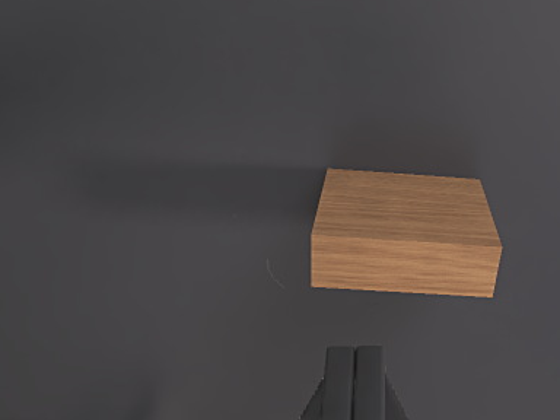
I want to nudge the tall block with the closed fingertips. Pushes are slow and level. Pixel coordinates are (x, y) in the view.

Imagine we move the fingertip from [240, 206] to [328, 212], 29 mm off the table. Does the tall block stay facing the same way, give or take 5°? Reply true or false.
true
